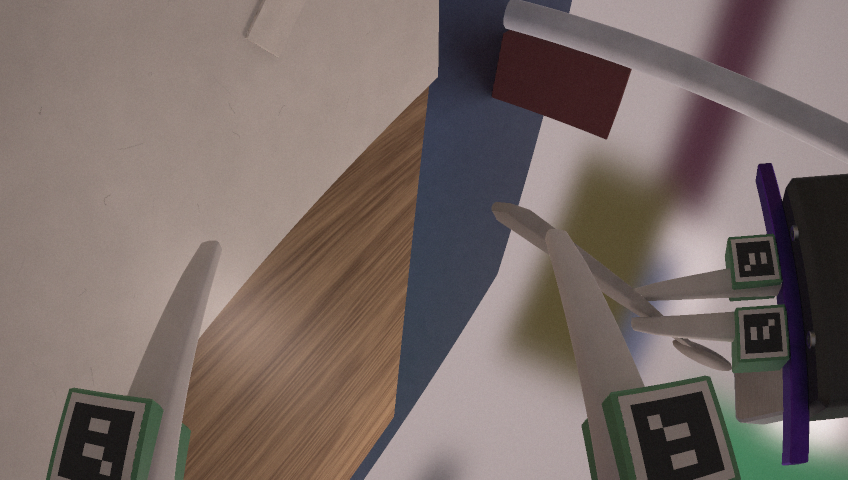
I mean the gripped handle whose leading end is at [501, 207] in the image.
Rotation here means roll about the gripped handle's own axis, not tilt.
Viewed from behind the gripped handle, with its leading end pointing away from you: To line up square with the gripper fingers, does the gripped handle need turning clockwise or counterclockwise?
clockwise
